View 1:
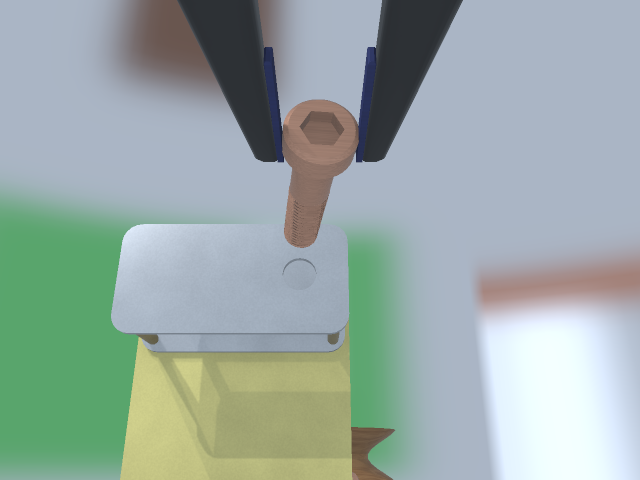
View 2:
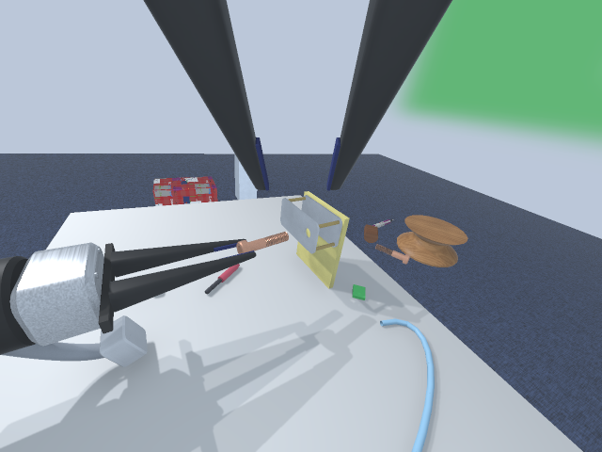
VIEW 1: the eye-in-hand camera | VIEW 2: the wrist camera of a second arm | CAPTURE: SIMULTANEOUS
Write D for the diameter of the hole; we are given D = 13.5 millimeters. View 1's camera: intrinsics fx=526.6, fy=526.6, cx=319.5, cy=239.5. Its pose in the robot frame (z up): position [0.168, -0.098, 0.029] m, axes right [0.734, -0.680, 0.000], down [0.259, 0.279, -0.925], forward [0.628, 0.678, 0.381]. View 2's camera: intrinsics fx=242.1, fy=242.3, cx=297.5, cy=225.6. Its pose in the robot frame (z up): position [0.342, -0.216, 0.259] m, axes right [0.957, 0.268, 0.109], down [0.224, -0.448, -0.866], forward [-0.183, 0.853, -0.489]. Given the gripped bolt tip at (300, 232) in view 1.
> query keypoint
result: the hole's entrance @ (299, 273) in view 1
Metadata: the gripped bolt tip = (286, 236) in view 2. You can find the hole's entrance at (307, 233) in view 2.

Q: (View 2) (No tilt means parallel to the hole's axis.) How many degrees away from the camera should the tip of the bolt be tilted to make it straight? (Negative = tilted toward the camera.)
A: -6°
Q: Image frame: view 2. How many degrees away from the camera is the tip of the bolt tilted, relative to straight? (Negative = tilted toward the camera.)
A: 6°
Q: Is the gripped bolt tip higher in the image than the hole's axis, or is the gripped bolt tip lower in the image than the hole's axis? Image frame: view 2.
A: Higher
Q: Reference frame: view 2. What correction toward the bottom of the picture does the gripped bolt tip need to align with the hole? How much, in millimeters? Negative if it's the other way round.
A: +2.2
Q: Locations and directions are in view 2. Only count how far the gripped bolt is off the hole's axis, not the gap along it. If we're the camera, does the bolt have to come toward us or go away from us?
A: away from us
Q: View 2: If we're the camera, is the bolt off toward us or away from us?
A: toward us
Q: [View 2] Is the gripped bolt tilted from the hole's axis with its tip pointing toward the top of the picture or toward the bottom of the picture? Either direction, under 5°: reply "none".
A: none
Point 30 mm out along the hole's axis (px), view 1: (296, 246)
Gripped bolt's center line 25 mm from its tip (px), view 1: (307, 199)
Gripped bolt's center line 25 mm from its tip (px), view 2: (269, 241)
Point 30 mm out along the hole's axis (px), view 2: (287, 237)
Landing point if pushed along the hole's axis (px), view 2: (308, 231)
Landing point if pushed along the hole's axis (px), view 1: (303, 264)
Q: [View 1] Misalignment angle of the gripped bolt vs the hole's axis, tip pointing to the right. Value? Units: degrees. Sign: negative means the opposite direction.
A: -7
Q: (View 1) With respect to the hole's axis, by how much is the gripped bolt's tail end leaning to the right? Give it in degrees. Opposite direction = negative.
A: +7
